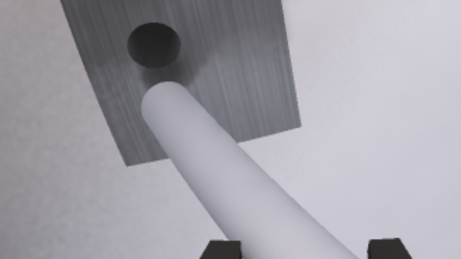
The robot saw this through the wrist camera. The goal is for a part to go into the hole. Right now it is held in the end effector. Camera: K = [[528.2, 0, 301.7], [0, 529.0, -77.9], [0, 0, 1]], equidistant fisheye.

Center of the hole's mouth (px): (154, 45)
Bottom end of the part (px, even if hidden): (164, 103)
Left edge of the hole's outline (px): (127, 46)
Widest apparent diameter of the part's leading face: 37 px
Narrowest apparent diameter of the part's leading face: 33 px
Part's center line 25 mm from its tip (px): (204, 153)
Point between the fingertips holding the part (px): (305, 247)
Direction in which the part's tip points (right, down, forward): [-0.53, -0.10, 0.84]
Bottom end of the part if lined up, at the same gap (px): (154, 61)
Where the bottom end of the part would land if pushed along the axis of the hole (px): (162, 87)

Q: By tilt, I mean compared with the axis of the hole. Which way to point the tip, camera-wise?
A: Toward the camera.

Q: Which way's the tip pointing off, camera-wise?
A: Away from the camera.

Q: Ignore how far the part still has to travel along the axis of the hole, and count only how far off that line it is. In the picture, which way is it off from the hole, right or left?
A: right

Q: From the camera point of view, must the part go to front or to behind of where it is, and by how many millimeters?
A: To front, 11.9 mm

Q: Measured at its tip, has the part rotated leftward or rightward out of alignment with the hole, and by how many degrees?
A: Leftward, 16°

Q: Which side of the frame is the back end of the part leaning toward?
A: Right
